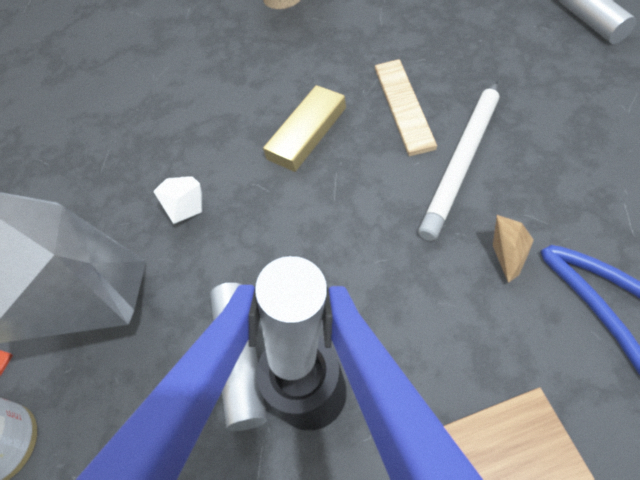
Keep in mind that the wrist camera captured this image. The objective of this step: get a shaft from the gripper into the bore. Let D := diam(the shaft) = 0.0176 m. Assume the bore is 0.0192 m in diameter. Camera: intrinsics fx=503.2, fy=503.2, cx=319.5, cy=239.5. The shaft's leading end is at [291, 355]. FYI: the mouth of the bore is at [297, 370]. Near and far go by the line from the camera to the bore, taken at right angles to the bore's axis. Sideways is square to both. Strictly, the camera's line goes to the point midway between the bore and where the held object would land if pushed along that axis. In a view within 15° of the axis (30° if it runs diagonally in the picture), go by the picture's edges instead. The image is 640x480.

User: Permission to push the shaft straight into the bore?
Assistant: No. Swing the shaft's back end 7° left and 8° away from the camera, pivoting on its tip. Move the shaft 1 mm left. Then guide it straight in.
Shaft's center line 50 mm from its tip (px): [291, 308]
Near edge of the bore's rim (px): [309, 391]
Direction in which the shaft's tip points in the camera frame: [-0.05, 0.46, 0.89]
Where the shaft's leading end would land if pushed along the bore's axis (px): [299, 369]
